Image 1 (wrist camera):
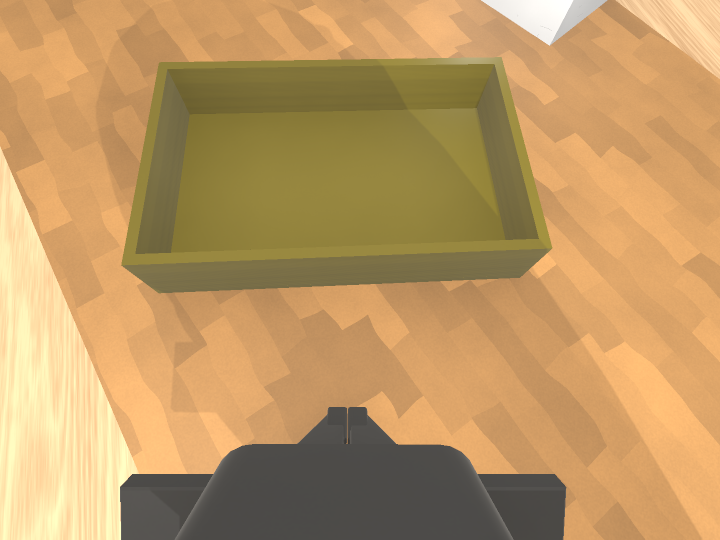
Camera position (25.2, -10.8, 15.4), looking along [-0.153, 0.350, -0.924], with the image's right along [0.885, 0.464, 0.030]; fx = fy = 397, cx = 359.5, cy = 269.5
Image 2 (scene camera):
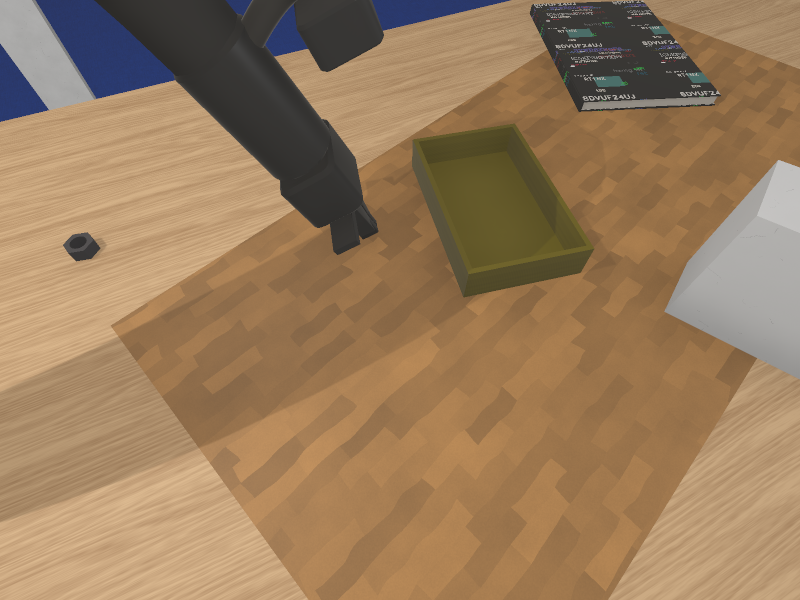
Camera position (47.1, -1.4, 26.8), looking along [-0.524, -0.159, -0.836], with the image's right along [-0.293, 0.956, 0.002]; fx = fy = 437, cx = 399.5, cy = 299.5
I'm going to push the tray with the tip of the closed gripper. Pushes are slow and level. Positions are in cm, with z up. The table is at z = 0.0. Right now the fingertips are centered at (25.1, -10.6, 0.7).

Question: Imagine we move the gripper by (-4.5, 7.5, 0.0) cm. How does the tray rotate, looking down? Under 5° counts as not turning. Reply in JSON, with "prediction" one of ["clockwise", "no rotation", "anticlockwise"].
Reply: {"prediction": "no rotation"}

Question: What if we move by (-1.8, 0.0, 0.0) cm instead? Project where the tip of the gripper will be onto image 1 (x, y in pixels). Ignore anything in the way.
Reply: (302, 401)

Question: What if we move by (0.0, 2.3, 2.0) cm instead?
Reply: (382, 356)

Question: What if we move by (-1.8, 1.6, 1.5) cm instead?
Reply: (322, 353)

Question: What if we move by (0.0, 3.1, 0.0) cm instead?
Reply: (387, 348)
